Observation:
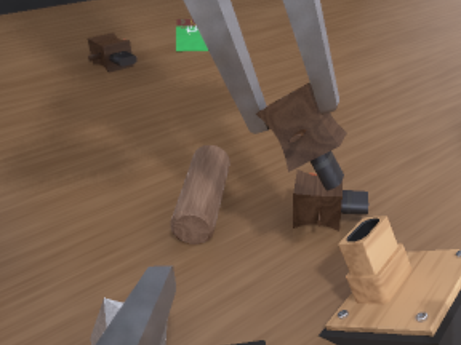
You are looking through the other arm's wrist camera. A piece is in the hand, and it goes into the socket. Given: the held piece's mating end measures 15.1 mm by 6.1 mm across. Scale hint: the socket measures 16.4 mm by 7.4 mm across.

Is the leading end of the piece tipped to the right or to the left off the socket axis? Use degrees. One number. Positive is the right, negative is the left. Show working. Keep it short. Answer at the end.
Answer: Leading end at (335, 182)
30 mm back along its center line: (294, 106)
If it were straight, that would be at (304, 102)
The difference has a component of 10.7 px to the left
At about 2.97 px/mm, that's 10.7 / 2.97 = 3.6 mm
Its tail end leans asin(3.6 / 30) = 7° that way, so its leading end points to the right
So: +7

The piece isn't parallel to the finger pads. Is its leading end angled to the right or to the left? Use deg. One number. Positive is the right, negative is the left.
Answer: +11

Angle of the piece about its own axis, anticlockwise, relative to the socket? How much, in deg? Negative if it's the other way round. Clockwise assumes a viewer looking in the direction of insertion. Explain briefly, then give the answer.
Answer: Across its leading end, its midline runs from (328, 186) to (342, 179)
Matched to the socket, that would run from (329, 184) to (341, 180)
So it's rolled about 25° anticlockwise
So: +25

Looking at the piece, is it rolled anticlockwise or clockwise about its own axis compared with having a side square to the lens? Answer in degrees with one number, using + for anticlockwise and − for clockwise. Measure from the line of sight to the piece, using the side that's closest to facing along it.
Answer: -14

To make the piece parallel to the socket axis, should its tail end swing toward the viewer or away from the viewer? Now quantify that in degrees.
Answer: toward, 5°

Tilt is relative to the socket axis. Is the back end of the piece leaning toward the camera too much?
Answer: No

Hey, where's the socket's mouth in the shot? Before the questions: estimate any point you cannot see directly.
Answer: (363, 229)

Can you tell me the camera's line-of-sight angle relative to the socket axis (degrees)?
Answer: 68°

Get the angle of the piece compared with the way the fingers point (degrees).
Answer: 12°

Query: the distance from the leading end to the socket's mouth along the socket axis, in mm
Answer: 21.2 mm

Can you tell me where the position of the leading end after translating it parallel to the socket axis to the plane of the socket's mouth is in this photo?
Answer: (355, 234)
